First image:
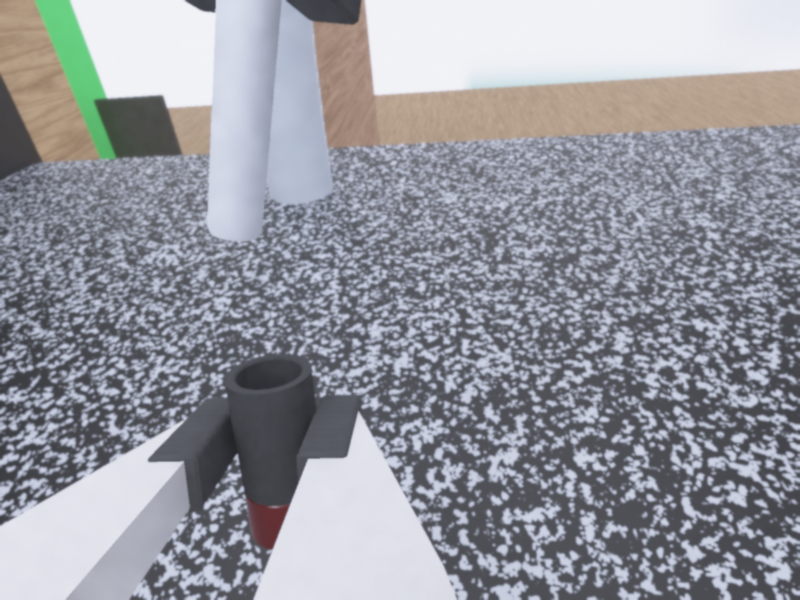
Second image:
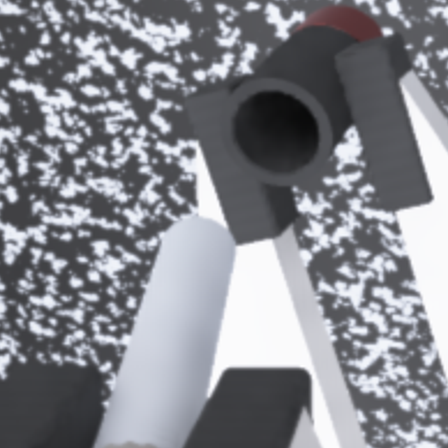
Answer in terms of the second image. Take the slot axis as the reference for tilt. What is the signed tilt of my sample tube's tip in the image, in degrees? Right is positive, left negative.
-14.2°
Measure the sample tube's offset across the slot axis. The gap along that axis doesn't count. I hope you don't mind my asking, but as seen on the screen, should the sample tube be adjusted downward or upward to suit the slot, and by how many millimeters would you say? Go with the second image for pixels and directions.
Upward, 3.0 mm
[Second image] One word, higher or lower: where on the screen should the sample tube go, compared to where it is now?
higher
